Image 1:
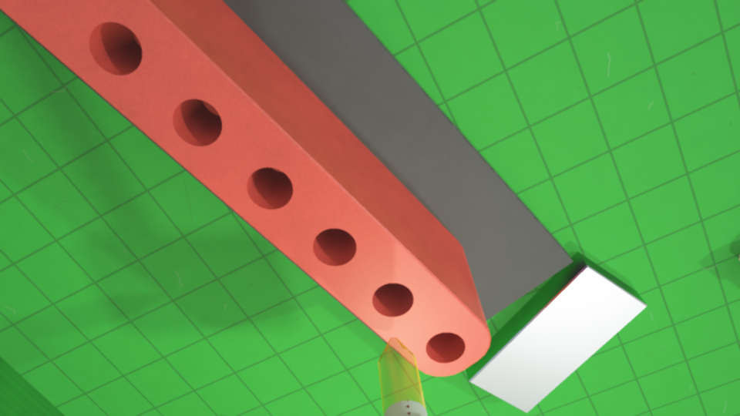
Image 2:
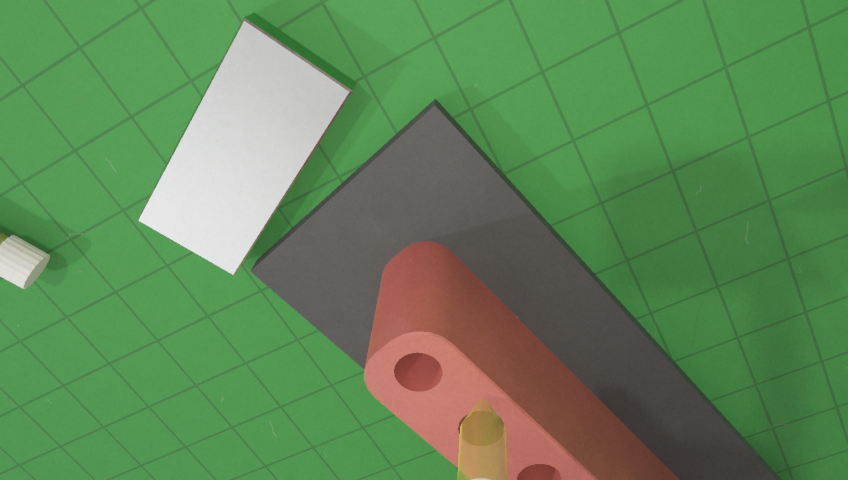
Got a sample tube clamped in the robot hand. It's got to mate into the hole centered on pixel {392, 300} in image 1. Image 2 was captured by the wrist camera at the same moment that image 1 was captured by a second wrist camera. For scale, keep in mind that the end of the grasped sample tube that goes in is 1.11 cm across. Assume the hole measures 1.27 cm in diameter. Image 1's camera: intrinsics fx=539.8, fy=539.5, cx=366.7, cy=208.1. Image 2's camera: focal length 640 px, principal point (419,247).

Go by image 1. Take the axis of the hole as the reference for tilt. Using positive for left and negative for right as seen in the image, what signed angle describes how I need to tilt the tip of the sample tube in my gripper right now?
-3.1°

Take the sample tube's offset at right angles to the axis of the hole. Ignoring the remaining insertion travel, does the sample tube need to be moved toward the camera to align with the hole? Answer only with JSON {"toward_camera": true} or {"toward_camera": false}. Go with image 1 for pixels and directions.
{"toward_camera": true}

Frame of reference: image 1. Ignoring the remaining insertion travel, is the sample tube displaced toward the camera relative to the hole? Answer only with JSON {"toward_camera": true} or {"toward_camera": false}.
{"toward_camera": false}

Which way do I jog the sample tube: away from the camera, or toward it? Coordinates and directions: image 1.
toward
